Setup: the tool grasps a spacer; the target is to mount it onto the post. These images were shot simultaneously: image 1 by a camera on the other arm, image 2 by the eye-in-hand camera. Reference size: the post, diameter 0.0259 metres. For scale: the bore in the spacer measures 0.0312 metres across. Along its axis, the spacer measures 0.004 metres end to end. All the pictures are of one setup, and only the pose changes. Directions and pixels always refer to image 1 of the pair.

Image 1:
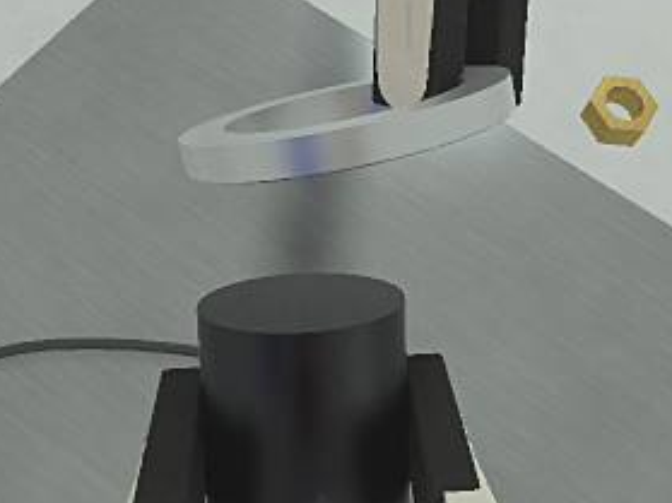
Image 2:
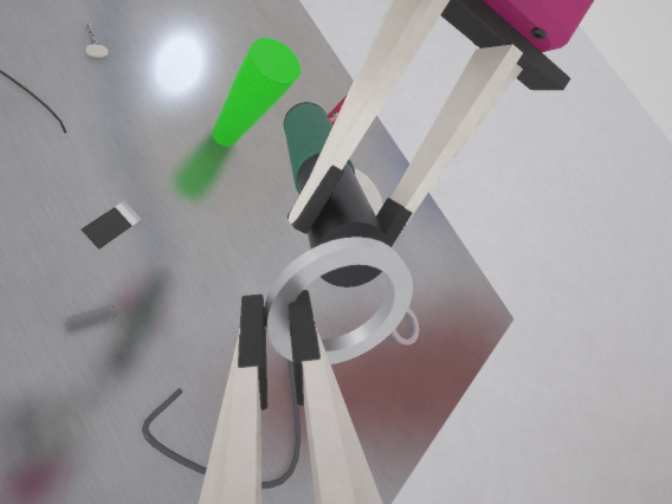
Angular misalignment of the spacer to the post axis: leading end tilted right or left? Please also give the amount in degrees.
10 deg right

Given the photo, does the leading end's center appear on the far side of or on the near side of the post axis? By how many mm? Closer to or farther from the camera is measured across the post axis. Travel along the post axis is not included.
4.7 mm to the far side
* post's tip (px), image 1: (301, 299)
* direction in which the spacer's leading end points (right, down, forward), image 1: [0.20, 0.96, 0.19]
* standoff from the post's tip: 19.9 mm

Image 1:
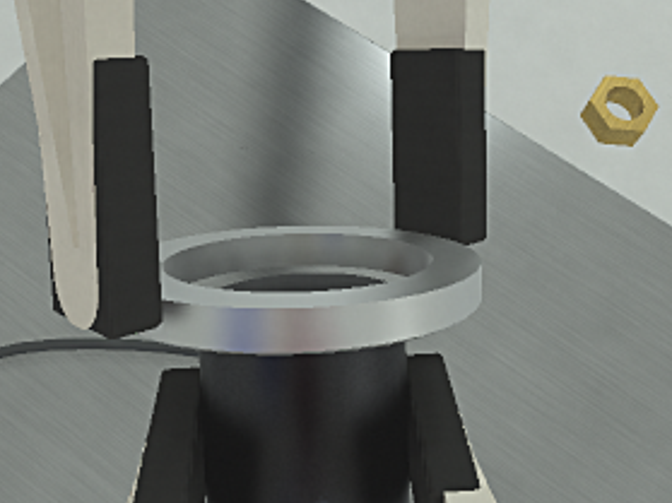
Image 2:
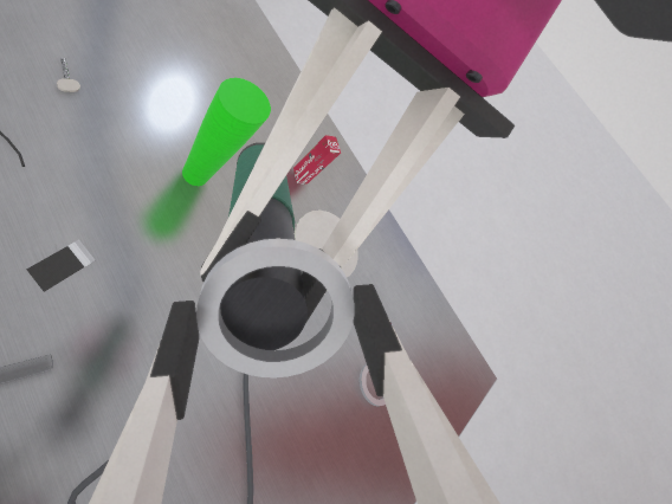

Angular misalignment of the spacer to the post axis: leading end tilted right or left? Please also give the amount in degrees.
1 deg left

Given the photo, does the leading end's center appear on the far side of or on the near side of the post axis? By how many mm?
6.3 mm to the near side
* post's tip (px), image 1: (301, 299)
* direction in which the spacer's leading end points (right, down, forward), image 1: [0.01, 1.00, 0.09]
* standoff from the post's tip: 2.3 mm
